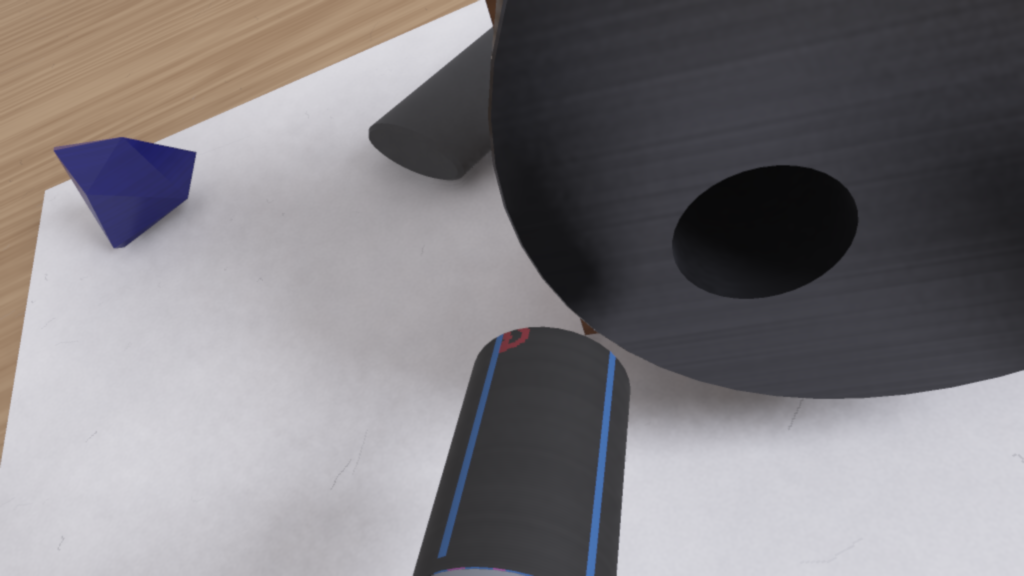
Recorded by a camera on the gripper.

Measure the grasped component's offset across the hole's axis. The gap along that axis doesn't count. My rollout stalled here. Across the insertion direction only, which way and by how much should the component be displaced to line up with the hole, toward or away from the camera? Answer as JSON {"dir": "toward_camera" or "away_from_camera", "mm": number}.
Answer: {"dir": "toward_camera", "mm": 14}

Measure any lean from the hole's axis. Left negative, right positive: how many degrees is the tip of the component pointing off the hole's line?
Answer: 7°

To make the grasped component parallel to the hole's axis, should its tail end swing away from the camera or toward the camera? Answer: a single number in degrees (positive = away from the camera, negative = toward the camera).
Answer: 7

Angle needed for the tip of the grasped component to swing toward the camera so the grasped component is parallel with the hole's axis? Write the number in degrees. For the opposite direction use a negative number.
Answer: 7

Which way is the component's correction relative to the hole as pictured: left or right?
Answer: Right
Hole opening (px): [763, 237]
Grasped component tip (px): [550, 382]
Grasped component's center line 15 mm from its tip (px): [534, 475]
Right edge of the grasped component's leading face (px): [630, 381]
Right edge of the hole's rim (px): [857, 224]
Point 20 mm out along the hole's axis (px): [801, 369]
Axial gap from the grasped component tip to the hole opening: 0.008 m
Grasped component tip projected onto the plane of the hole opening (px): [550, 337]
